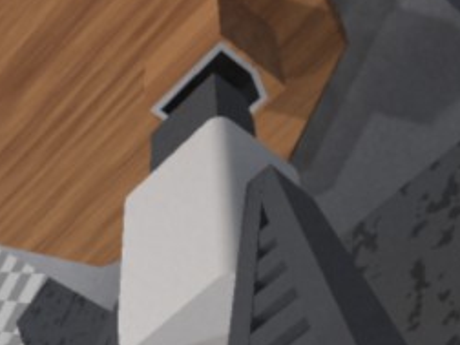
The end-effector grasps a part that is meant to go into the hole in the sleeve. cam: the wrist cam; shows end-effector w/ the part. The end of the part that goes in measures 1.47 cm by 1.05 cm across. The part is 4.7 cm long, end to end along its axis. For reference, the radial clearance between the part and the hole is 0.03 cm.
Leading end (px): (207, 121)
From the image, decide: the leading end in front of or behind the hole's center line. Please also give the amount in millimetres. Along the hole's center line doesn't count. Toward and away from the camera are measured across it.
In front, 3 mm
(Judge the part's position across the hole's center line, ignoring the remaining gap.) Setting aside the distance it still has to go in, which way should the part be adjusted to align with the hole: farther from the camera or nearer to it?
Farther
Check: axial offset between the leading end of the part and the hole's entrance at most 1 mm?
No
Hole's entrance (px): (214, 99)
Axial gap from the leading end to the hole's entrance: 10 mm
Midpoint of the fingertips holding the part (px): (212, 249)
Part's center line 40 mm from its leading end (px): (218, 303)
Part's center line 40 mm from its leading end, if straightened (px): (218, 303)
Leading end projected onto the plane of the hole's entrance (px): (204, 85)
